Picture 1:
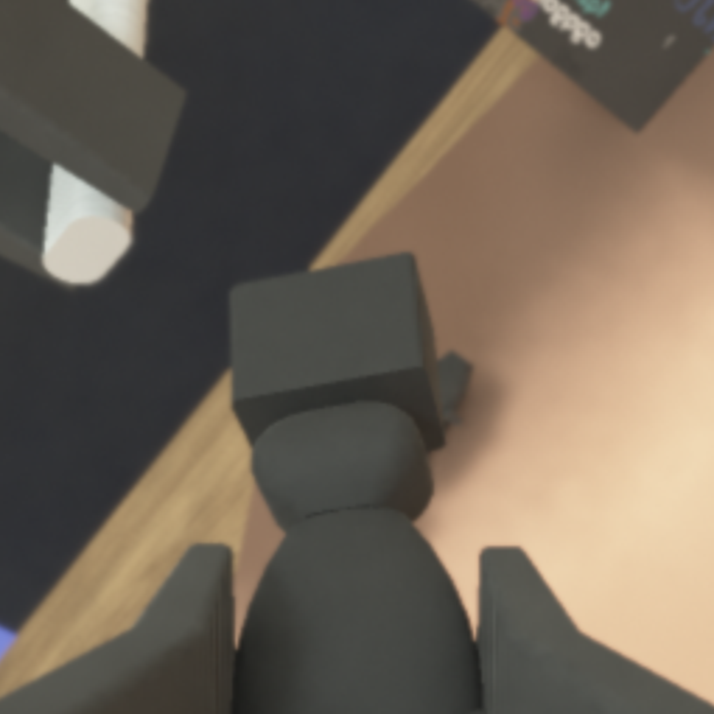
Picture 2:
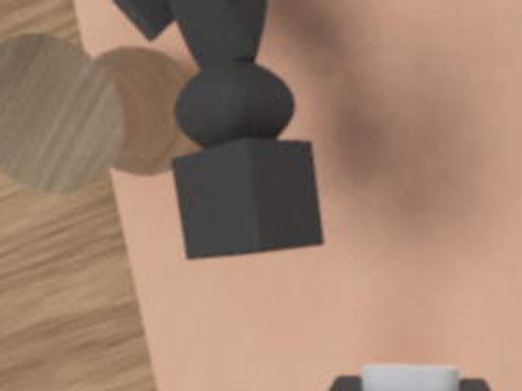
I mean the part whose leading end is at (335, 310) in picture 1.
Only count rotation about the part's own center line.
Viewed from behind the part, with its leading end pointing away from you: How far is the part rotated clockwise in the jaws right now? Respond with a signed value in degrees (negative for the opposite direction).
-12.9

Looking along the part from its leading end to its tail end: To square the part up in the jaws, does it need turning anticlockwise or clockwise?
Anticlockwise
